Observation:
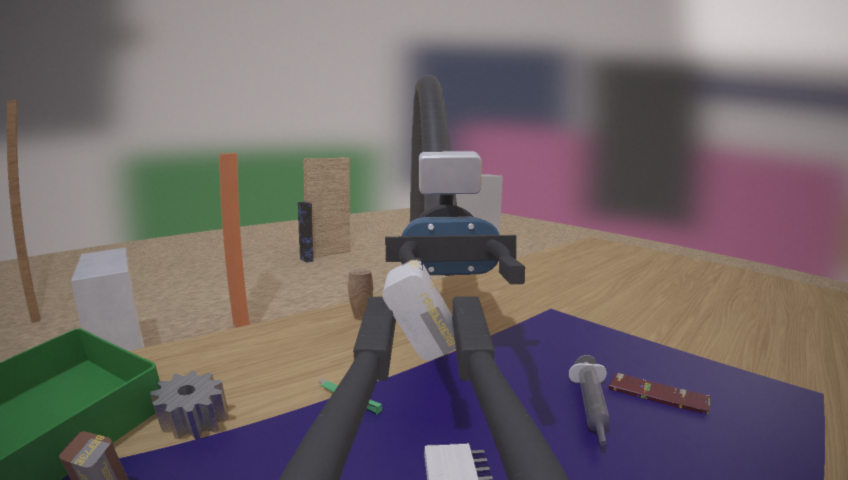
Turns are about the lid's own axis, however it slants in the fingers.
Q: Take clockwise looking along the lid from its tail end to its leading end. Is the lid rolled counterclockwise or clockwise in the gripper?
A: Counterclockwise

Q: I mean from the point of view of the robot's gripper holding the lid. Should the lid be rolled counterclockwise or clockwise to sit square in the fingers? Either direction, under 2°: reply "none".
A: Clockwise
